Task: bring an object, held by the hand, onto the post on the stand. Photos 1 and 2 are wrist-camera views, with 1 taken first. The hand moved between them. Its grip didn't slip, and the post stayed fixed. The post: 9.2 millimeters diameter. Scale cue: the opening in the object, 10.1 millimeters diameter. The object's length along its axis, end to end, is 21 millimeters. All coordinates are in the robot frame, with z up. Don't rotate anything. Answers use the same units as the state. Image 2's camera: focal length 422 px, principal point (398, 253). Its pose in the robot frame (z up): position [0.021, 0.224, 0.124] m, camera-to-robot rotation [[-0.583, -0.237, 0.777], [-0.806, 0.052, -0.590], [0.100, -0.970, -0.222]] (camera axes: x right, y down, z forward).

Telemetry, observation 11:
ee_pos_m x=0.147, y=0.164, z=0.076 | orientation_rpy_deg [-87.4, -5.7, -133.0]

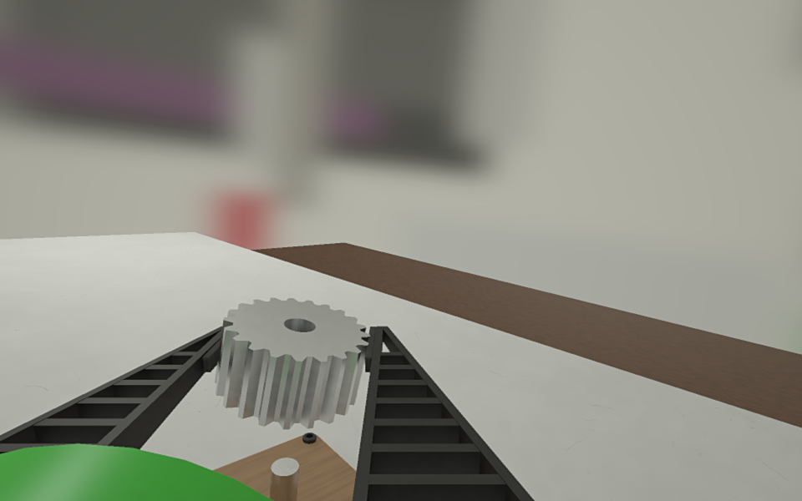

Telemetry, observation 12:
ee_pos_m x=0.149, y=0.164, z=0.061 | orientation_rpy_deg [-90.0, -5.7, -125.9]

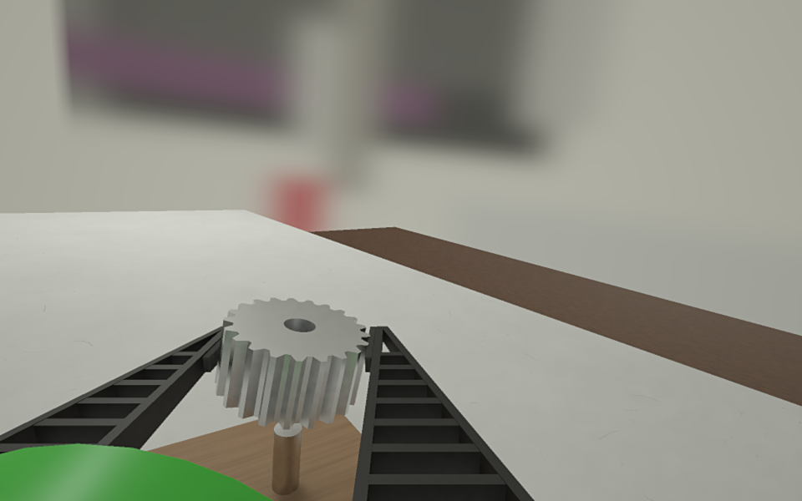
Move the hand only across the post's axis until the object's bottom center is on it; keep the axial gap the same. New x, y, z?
x=0.149, y=0.163, z=0.061
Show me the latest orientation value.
[-90.0, -5.7, -125.9]
